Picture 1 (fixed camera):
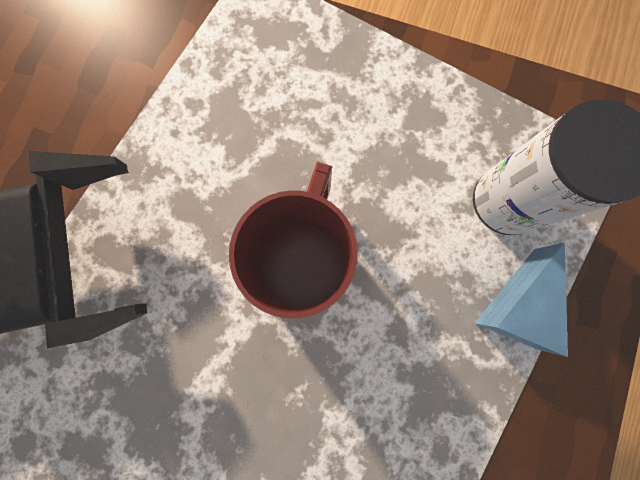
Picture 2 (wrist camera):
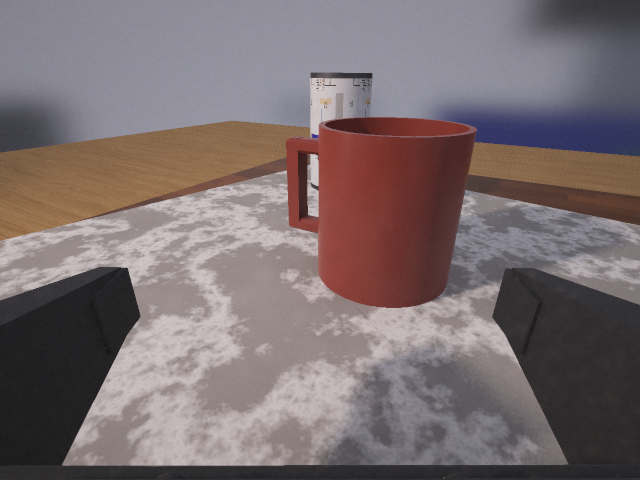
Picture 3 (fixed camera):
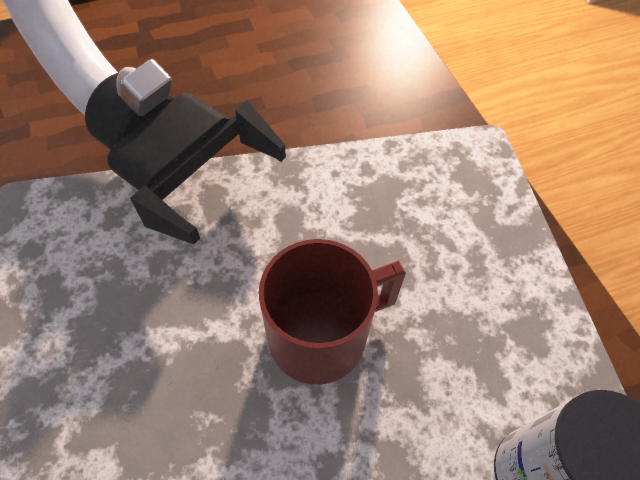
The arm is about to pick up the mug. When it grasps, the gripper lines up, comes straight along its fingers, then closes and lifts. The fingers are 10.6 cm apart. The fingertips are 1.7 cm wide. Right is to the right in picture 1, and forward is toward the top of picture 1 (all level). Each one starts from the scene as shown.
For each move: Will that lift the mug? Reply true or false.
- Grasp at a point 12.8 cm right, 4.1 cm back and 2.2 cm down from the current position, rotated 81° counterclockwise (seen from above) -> false
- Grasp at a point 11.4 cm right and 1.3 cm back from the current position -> true
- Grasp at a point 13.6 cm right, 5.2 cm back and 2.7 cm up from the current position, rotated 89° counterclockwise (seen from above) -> false
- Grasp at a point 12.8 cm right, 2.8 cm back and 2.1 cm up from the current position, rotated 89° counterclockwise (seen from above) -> true
